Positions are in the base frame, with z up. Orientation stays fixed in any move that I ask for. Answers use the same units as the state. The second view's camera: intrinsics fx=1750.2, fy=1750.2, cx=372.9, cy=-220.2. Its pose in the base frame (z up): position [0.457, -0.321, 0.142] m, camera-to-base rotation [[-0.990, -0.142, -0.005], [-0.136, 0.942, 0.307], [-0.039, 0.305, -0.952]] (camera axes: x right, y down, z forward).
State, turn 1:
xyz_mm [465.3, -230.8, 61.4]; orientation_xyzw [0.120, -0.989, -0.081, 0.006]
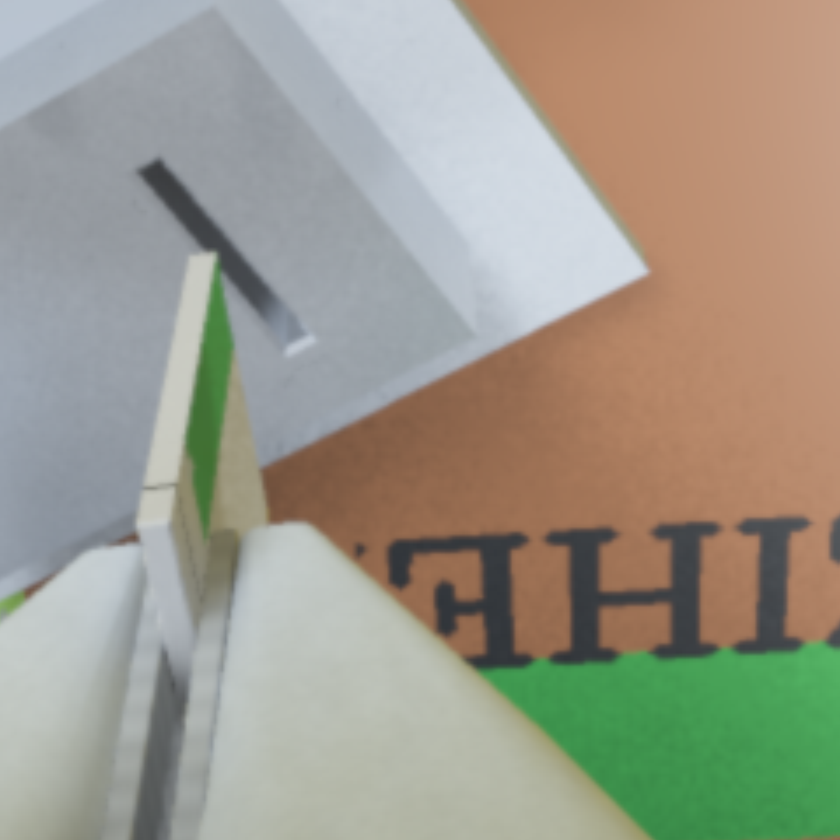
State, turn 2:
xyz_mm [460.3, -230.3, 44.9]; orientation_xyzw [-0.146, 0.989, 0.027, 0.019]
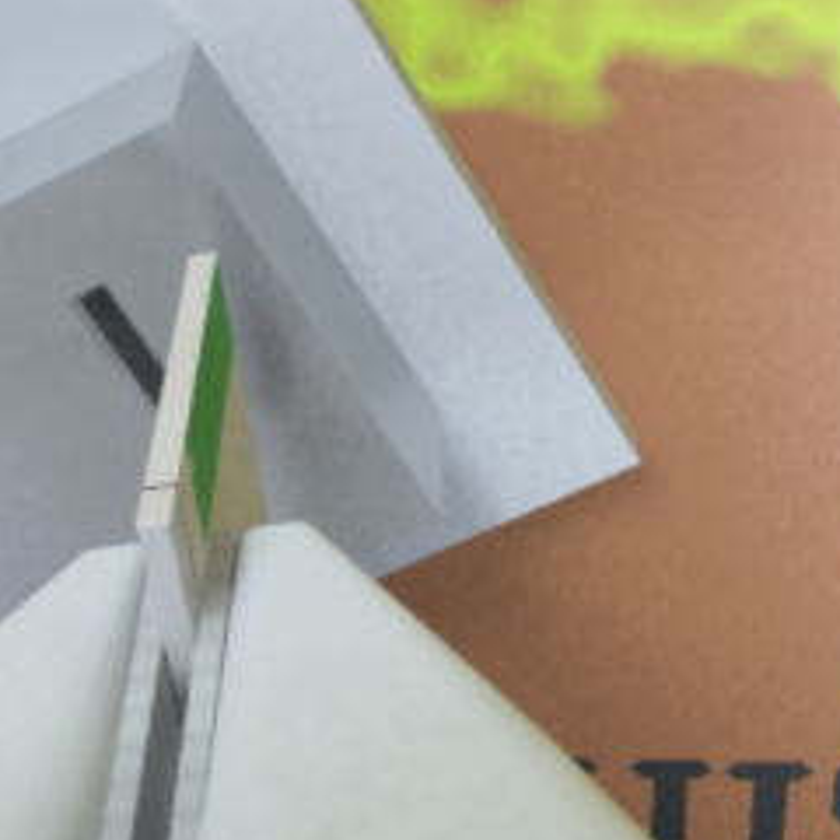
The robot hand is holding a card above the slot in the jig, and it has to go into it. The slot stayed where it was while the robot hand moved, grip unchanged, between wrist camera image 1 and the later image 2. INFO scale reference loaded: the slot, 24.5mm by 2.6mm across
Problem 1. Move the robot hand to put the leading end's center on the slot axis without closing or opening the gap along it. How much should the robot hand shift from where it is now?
[5.2, 7.4, 0.0]
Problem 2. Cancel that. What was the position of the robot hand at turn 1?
[465.3, -230.8, 61.4]
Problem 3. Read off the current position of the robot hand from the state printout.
[460.3, -230.3, 44.9]
